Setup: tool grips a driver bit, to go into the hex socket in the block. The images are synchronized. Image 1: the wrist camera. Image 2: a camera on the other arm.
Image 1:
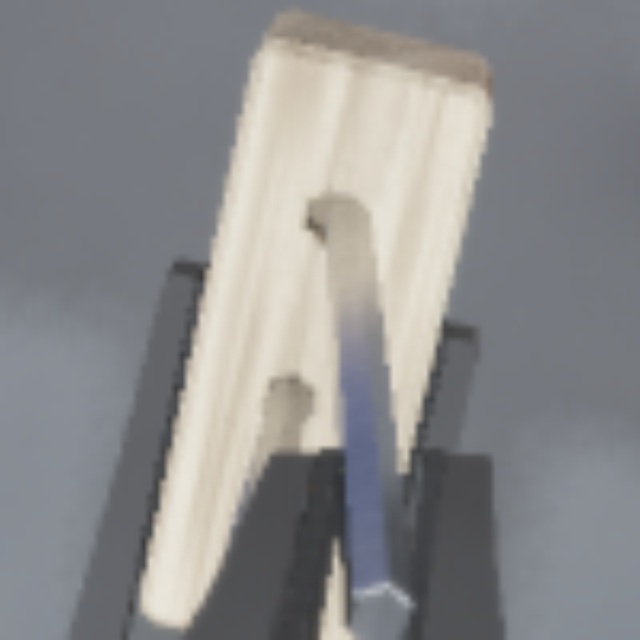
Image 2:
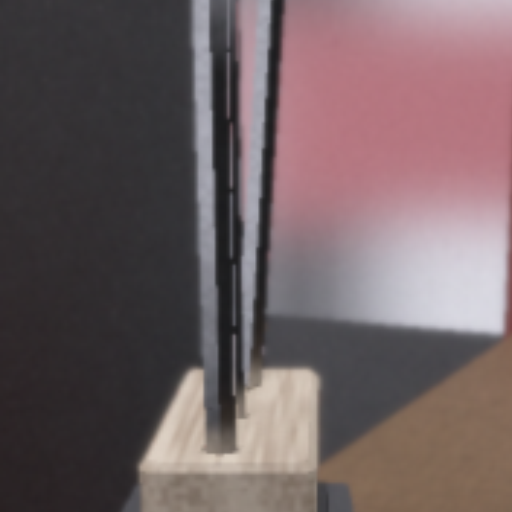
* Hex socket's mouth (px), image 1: (330, 219)
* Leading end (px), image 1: (347, 217)
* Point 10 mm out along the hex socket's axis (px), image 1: (322, 248)
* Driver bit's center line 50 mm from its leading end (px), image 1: (363, 410)
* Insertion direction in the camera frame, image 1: [-0.05, -0.32, 0.95]
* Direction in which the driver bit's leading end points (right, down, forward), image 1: [-0.12, -0.34, 0.93]
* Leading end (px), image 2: (249, 384)
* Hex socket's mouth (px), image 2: (239, 387)
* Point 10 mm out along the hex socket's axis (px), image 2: (237, 312)
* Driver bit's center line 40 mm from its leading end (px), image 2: (267, 69)
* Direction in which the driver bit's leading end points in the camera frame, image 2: [-0.07, 0.95, 0.29]
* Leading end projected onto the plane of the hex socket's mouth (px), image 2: (249, 386)
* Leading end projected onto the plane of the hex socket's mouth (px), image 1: (347, 217)
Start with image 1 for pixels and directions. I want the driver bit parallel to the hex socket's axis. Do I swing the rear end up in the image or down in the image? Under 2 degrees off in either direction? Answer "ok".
ok
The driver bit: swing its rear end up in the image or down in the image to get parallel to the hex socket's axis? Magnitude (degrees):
Up, 1 degree
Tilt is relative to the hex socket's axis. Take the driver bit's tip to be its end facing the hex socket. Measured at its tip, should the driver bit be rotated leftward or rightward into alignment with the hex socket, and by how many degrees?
Rightward, 4°
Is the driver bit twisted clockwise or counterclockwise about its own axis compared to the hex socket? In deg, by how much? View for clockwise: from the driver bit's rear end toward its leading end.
Unclear from this view: probably between 15 degrees clockwise and 17 degrees counterclockwise. I'd look again from closer, or from another side.
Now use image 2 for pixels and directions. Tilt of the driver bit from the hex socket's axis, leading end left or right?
Left
